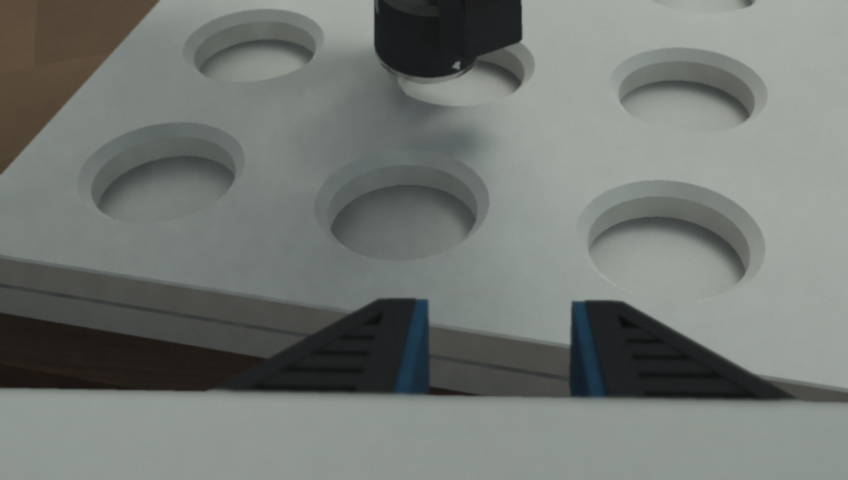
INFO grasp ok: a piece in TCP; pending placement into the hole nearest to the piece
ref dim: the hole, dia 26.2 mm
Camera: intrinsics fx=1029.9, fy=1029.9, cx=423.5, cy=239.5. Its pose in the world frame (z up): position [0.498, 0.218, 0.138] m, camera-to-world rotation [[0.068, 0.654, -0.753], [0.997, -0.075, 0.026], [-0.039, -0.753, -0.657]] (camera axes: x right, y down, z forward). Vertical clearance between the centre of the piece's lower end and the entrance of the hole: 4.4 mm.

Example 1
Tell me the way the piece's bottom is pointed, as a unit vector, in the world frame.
[-0.13, -0.06, -0.99]
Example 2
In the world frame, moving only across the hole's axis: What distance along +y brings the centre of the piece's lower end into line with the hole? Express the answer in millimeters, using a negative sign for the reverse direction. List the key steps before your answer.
Move right ≈ 6.8 mm, along [0.07, 1.00, 0.00]
Move farther from the camera ≈ 3.8 mm, along [-1.00, 0.07, 0.00]
y: 6.8 × 1.0 + 3.8 × 0.07 = 7.1 mm
Answer: 7.1
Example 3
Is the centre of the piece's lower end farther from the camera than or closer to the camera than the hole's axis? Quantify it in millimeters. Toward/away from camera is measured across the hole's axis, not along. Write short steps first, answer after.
Bottom at (426,56), hole at (460,64)
Gap along the axis ≈ 4.4 mm
Pushed straight in, it lands at (427,75)
Its miss has a component of 10.0 px closer to the camera
Scale that way ≈ 2.63 px/mm
Offset = 10.0 / 2.63 = 3.8 mm
Answer: closer, 3.8 mm
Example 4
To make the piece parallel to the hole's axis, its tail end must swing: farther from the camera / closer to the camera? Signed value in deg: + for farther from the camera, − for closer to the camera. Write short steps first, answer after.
If it were straight, the piece would be seen about 59° from end-on
It's seen about 52° from end-on
Its tail end leans 59 - 52 = 7° closer to the camera, so its bottom points farther from the camera
Answer: 7
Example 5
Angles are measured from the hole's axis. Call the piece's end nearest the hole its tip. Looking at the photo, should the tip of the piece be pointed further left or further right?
It should be pointed further right.
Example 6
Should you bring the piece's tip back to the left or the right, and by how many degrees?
The right, 4°
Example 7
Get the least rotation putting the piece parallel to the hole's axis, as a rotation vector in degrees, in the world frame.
[4, -8, 0]
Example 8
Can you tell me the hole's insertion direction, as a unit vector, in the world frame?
[0.00, 0.00, -1.00]
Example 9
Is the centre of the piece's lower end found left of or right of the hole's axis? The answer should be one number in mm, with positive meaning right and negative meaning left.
-6.8
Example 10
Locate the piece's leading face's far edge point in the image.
(426,31)
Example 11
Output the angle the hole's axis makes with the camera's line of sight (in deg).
58°
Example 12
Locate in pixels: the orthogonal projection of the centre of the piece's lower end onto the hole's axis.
(460,45)
